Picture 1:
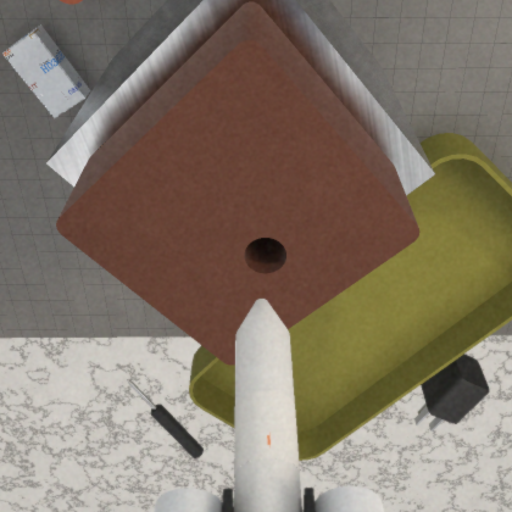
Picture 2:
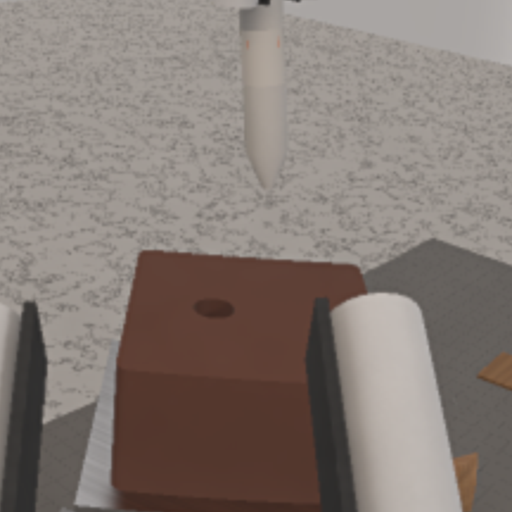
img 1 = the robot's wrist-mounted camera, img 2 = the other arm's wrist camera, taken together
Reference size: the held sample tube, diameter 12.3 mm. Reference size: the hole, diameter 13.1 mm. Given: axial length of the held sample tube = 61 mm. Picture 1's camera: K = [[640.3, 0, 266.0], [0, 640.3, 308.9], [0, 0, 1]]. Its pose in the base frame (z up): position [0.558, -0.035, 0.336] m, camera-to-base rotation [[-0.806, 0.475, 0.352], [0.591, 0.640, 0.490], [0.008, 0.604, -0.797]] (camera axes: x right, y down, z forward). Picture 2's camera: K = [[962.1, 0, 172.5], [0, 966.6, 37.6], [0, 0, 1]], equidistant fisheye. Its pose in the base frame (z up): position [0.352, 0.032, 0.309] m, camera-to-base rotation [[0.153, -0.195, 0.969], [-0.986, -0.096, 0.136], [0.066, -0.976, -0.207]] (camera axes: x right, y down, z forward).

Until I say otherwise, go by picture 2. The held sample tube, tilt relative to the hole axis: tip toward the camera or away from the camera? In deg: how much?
Toward, 4°
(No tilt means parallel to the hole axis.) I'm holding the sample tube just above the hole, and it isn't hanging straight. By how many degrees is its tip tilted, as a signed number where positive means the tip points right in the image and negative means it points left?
7°
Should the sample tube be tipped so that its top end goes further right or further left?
right
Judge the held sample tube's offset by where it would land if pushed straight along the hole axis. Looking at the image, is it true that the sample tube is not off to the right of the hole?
No
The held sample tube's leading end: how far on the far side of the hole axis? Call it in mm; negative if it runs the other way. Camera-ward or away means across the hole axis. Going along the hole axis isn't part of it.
-8.5
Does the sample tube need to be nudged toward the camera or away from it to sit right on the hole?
Away from it
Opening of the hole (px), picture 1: (265, 255)
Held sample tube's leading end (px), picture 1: (261, 303)
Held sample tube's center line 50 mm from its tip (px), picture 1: (267, 495)
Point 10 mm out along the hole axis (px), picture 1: (265, 274)
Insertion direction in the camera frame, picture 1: [-0.01, -0.60, 0.80]
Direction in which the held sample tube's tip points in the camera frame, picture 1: [-0.03, -0.72, 0.70]
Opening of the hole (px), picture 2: (214, 308)
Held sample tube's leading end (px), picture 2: (267, 188)
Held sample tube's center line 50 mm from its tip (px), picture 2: (261, 13)
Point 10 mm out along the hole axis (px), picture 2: (216, 279)
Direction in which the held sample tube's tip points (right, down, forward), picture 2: [0.05, 0.99, 0.12]
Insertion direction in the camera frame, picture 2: [-0.07, 0.98, 0.21]
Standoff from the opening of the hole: 44.7 mm
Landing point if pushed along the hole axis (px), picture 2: (253, 325)
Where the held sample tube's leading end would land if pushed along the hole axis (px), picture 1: (261, 212)
